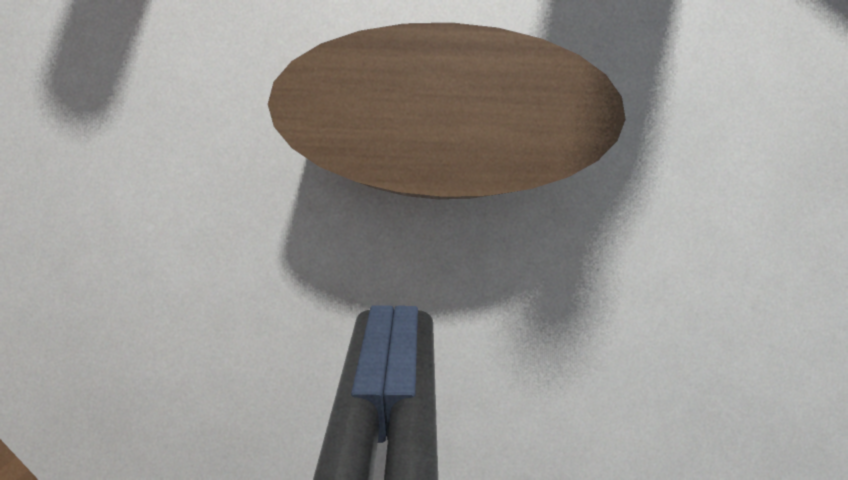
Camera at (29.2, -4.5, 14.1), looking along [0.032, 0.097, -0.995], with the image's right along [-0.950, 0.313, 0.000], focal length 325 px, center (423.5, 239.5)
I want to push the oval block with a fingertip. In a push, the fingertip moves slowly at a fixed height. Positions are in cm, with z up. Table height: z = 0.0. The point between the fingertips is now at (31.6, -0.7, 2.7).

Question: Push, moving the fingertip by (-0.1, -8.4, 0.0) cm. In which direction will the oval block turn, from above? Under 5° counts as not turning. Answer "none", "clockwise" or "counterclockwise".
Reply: clockwise
